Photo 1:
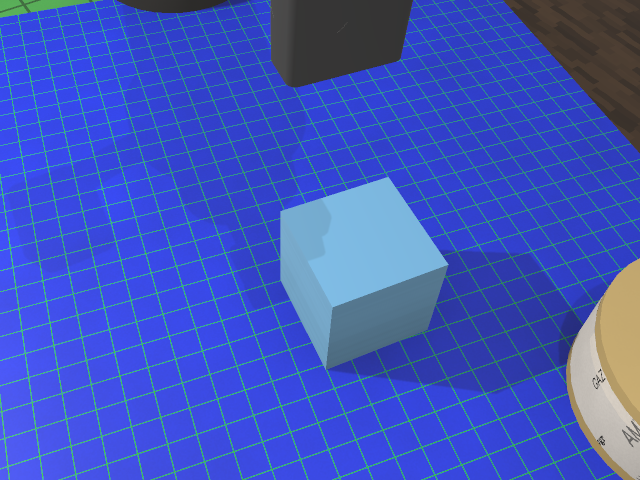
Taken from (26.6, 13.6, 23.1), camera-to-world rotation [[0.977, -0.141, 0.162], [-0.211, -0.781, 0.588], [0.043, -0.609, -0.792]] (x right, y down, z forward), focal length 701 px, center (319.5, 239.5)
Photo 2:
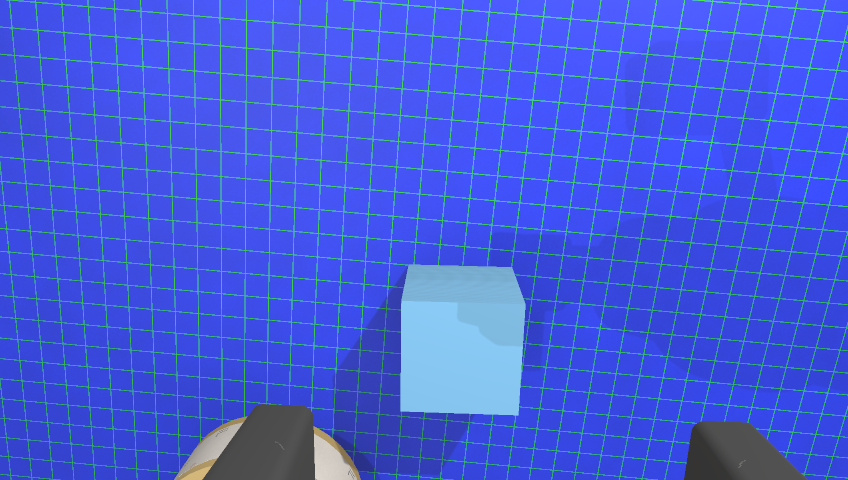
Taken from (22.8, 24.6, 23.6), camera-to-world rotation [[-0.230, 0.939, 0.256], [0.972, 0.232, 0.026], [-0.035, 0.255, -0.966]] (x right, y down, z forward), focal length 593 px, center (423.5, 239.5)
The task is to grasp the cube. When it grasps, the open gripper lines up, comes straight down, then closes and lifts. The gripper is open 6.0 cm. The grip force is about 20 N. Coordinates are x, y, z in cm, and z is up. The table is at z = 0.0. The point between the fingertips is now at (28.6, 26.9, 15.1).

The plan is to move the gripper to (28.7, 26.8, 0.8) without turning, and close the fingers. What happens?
A finger catches its edge, and pushes it aside.
